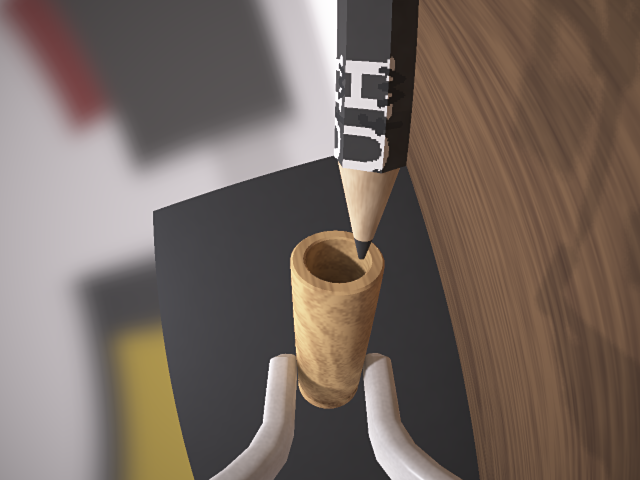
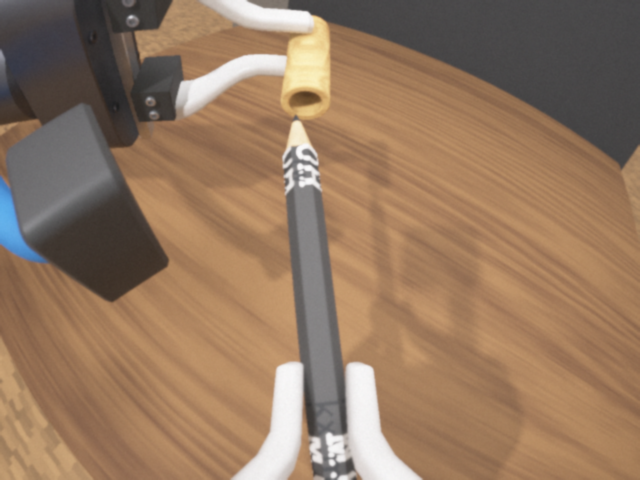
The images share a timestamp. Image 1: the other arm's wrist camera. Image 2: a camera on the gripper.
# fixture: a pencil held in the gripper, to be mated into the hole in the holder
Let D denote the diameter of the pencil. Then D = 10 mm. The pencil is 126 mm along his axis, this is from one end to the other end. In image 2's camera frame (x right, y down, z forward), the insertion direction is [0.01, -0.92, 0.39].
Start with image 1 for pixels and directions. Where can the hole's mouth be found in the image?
(337, 258)
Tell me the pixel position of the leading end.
(361, 257)
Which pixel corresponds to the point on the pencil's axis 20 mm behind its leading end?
(371, 130)
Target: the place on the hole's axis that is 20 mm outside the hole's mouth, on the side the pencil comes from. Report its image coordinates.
(344, 145)
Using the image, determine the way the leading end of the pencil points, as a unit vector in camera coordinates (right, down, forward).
[-0.01, 0.85, 0.53]
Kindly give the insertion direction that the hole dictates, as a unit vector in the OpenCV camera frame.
[-0.02, 0.78, 0.63]
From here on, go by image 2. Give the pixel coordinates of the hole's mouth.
(305, 103)
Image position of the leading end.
(295, 115)
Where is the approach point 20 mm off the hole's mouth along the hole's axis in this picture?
(303, 152)
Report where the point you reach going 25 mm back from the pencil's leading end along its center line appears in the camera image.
(302, 179)
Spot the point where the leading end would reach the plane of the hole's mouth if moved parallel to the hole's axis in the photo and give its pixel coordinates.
(296, 110)
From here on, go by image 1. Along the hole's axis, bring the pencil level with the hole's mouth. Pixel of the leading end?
(360, 268)
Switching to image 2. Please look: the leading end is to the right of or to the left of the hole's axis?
Left
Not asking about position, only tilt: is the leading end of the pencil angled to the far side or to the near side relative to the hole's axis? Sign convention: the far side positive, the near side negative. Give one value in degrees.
0
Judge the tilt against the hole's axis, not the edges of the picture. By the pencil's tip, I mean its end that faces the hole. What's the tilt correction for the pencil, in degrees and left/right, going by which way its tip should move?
7° right
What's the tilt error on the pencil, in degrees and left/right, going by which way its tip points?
7° left
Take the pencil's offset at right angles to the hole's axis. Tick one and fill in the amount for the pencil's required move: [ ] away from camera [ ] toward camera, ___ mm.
Toward camera, 3.2 mm
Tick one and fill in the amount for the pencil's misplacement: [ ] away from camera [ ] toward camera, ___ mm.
Away from camera, 3.2 mm
